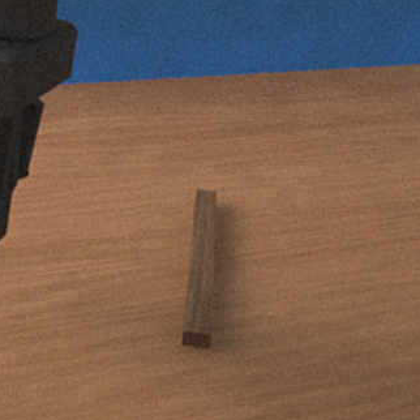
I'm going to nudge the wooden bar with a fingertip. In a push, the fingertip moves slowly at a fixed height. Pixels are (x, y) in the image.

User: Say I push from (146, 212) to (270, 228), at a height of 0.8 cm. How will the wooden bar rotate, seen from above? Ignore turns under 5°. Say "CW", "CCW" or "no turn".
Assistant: CW
